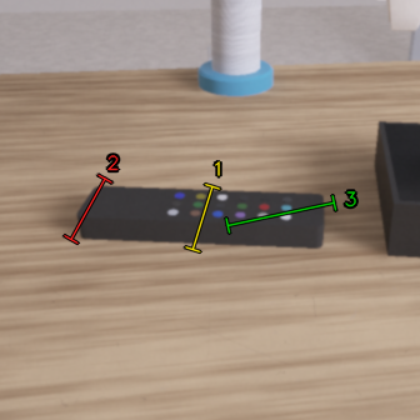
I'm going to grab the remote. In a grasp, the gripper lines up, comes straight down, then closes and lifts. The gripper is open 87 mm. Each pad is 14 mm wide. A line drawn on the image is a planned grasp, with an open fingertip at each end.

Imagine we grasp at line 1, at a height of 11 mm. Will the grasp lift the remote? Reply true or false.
true
